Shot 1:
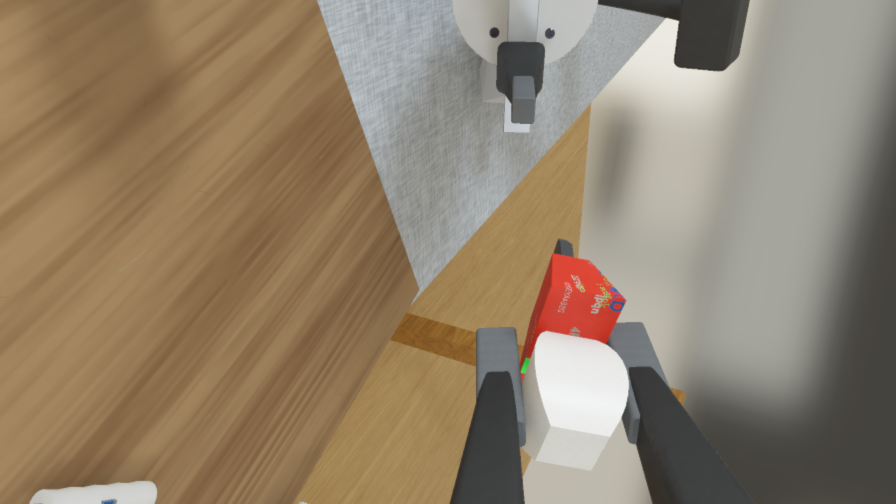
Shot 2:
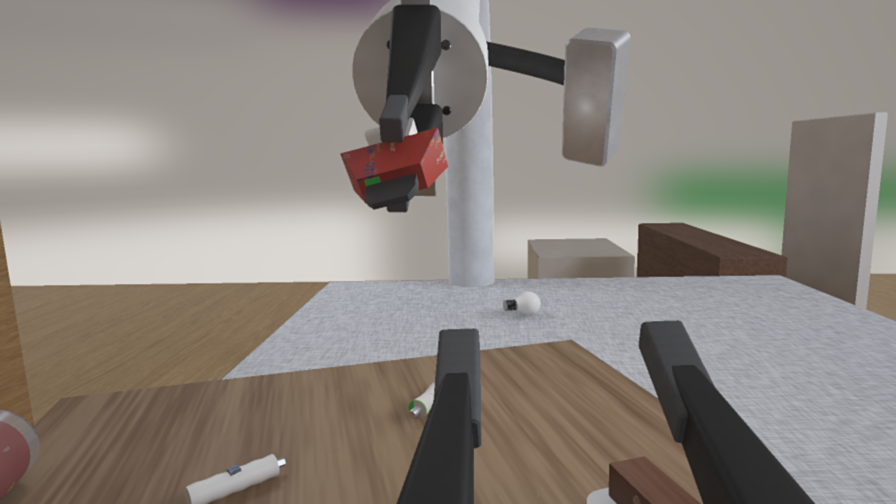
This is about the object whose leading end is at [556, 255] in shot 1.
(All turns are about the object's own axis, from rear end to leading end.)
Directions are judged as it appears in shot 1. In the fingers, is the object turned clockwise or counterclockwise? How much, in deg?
Clockwise, 13.5 degrees
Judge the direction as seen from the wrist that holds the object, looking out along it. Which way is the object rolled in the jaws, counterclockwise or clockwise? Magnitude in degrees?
Clockwise, 13.5 degrees
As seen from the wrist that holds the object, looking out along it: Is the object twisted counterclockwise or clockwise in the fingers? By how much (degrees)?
Clockwise, 13.5 degrees
